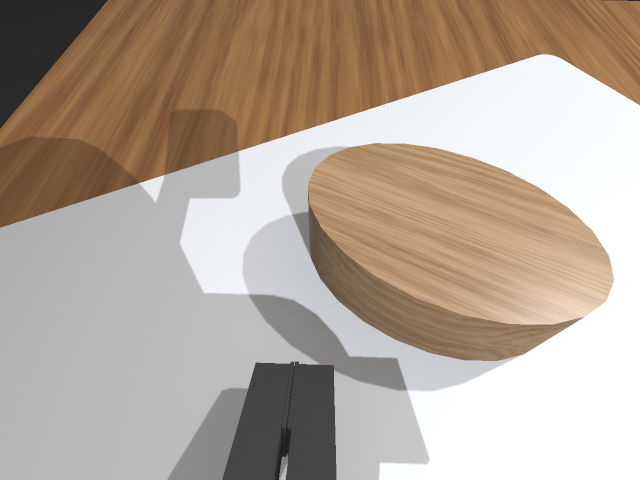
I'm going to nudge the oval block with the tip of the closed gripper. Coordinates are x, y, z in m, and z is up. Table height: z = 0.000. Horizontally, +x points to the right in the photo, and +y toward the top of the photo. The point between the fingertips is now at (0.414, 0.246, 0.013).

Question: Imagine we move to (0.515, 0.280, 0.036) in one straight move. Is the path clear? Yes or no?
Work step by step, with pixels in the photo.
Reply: Path of the gripper's tip: (295, 374) to (591, 254)
Height above the table: 0.013 m to 0.036 m
After 0.037 m, a finger hits the oval block at (438, 323).
Answer: No
